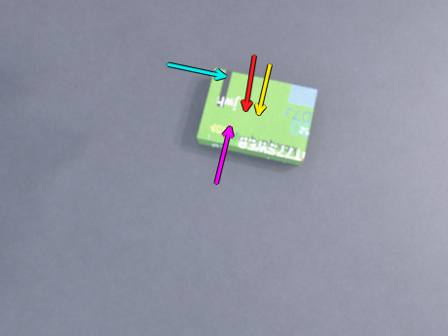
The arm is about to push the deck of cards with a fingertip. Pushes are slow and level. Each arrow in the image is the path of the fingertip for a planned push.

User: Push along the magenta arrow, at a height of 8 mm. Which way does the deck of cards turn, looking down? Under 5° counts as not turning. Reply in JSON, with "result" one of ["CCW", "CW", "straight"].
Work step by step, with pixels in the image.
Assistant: The push goes from (216, 182) to (229, 127).
In the image, it goes mostly up.
The center of mass is at (257, 116).
The push's line passes left of the center of mass.
Pushing up, left of the center of mass, turns it clockwise.
Answer: {"result": "CW"}
